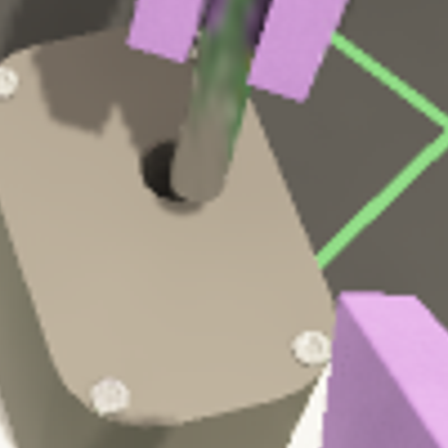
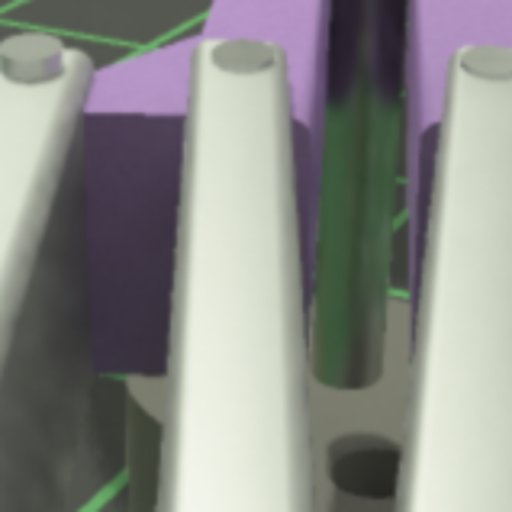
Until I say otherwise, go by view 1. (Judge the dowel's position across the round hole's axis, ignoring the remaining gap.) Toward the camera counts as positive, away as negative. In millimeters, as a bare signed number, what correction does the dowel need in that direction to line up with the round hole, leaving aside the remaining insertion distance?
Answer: -5.8
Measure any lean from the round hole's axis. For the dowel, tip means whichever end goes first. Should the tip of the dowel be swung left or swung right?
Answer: It should be swung left.
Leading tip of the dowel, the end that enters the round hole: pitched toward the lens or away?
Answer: Toward the lens
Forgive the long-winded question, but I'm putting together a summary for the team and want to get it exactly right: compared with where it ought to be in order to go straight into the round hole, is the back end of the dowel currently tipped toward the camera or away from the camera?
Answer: Away
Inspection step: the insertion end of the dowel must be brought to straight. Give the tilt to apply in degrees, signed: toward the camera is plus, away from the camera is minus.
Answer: -3°
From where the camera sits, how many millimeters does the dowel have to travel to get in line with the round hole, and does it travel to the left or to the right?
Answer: 3.0 mm, to the left
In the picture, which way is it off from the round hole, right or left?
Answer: right
